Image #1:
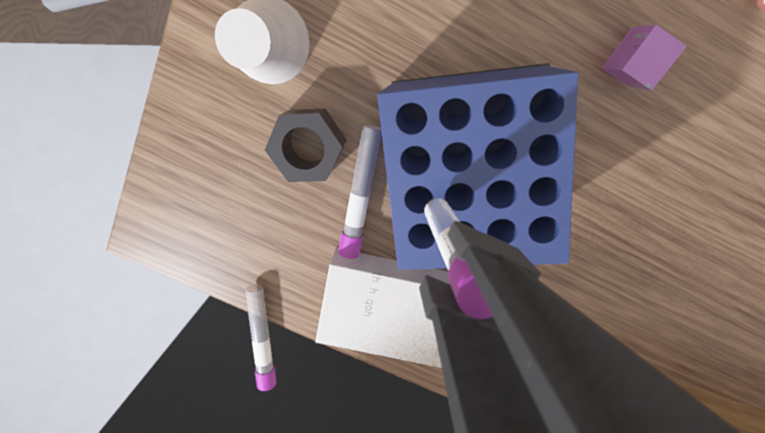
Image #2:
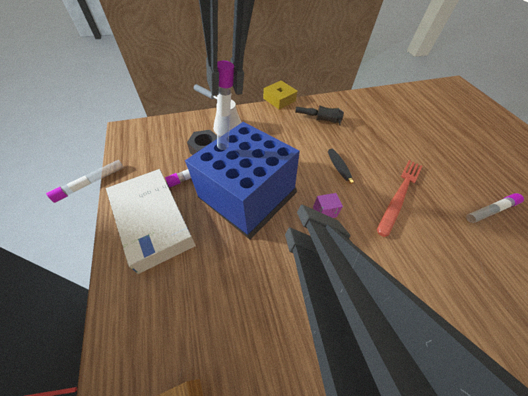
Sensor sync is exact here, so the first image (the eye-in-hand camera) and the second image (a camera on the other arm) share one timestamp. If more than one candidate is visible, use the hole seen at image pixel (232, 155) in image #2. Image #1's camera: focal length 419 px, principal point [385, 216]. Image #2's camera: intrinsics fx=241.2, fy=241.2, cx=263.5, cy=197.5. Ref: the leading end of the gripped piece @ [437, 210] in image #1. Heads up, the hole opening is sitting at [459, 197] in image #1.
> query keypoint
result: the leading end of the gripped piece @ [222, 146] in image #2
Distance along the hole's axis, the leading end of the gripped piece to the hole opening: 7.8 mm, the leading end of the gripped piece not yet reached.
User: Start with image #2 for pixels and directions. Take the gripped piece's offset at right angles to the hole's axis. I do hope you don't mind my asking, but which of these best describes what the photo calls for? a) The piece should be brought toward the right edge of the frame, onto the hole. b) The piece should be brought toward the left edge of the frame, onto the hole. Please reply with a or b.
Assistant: a
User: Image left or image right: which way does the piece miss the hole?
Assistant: Image left
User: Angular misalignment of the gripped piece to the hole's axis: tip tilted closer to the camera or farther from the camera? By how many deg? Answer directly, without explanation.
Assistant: farther, 5 deg
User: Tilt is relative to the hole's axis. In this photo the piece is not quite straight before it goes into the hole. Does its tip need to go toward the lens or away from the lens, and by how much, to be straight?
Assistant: Toward the lens, 5°
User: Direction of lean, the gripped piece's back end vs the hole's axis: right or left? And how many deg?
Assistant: right, 9 deg
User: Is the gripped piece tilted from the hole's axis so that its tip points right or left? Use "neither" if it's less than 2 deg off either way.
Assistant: left
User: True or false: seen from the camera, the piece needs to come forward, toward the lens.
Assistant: True
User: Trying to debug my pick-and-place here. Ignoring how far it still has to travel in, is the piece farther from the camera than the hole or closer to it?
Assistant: Farther
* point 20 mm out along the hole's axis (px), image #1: [461, 212]
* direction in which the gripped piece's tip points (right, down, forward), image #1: [-0.03, -0.29, 0.96]
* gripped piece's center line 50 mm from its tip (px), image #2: [224, 104]
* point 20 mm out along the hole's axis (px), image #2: [230, 139]
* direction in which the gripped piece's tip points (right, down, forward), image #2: [-0.16, 0.57, 0.81]
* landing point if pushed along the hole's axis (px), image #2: [223, 152]
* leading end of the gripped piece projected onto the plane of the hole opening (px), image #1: [437, 204]
